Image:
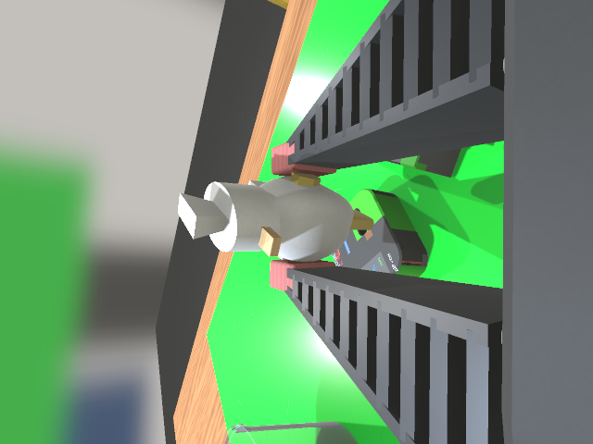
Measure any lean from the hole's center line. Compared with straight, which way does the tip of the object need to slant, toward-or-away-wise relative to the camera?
Toward the camera

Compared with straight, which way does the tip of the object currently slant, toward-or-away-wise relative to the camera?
Away from the camera

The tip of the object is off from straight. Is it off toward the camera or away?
away

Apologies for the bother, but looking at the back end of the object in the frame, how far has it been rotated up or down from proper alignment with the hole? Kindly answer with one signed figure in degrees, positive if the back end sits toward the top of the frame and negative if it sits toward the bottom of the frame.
-5°

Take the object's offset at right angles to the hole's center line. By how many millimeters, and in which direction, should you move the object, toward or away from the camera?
17 mm away from the camera

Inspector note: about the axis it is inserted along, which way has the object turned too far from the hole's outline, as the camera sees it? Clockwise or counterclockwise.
counterclockwise

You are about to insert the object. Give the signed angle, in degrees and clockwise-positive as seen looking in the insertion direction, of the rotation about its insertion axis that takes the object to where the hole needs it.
+31°

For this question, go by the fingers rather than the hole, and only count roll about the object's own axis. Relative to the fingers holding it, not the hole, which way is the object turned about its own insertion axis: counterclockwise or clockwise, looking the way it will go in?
Clockwise

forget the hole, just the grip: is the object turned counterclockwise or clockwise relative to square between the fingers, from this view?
clockwise
